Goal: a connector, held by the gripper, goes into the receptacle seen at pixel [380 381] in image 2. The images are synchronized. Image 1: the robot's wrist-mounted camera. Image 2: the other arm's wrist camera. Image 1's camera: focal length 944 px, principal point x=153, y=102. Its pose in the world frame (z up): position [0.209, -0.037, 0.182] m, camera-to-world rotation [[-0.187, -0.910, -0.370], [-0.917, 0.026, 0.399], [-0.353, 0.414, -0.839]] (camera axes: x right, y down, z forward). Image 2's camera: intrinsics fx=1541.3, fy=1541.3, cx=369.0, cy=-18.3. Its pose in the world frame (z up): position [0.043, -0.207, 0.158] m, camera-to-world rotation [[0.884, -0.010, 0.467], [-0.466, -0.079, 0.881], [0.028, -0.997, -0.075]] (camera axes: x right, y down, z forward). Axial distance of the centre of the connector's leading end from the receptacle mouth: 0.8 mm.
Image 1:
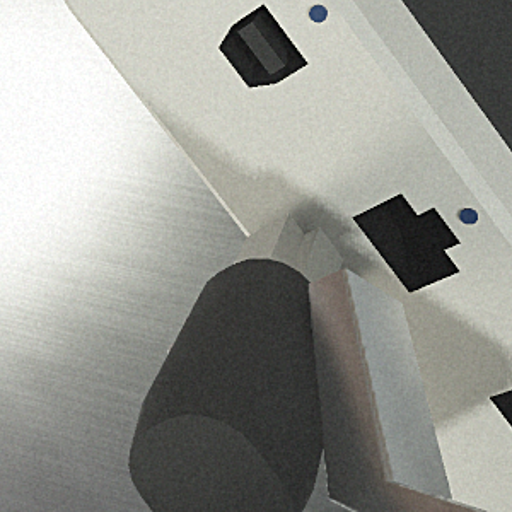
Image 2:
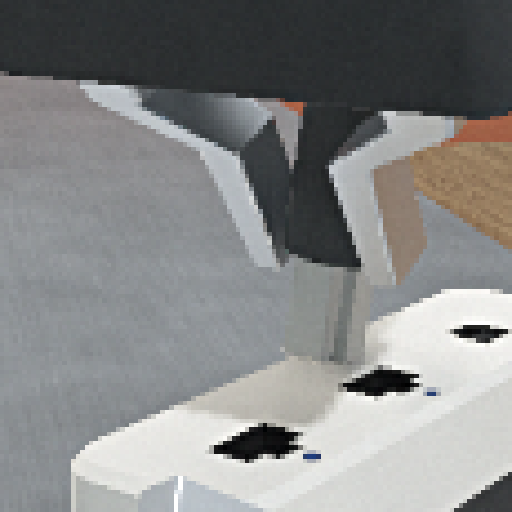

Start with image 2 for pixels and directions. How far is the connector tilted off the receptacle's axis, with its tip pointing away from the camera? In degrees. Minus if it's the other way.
1

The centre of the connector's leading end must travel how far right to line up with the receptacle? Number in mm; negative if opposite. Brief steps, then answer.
Tip at x=322, y=350, receptacle at x=380, y=381
Gap along the axis ≈ 0.8 mm
Pushed straight in, it lands at x=322, y=355
Its miss has a component of 58.1 px left
Scale that way ≈ 6.84 px/mm
Offset = 58.1 / 6.84 = 8.5 mm
Final answer: 8.5

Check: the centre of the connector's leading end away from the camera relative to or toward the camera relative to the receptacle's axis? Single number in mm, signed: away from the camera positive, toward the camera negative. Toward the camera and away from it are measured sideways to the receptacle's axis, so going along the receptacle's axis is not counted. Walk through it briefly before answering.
Image 2: tip at x=322, y=350, receptacle at x=380, y=381
Image 1: tip at x=295, y=261, receptacle at x=405, y=244
Let g be the gap along the axis, d the offset away from image 2's camera, and s the offset to the right in image 2
s ≈ -8.5 mm
In image 2 it looks 4.2 mm out along the axis: 0.95 g + 0.32 d + 0.01 s = 4.2
In image 1 it looks -12.4 mm across the axis (right is positive): -0.98 d + 0.2 s = -12.4
Solving: g = 0.8 mm, d = 10.9 mm
Final answer: 10.9

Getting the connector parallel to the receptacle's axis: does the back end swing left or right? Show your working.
Tip at x=322, y=350
30 mm back along its center line: x=351, y=154
If it were straight, that would be at x=328, y=152
The difference has a component of 23.8 px right
At about 6.76 px/mm, that's 23.8 / 6.76 = 3.5 mm
Its back end leans asin(3.5 / 30) = 7° that way, so its tip points left
Final answer: left
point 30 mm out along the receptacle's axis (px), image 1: x=363, y=419
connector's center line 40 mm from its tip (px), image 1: x=214, y=477
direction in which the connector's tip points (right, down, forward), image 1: [0.31, -0.32, 0.90]
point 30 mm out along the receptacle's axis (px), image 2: x=386, y=173
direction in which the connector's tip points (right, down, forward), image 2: [-0.15, 0.99, 0.09]
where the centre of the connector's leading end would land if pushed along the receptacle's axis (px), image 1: x=296, y=257

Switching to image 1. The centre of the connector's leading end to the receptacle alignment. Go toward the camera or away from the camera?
toward

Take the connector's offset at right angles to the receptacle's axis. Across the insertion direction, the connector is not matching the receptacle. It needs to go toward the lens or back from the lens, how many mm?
Toward the lens, 7.2 mm.
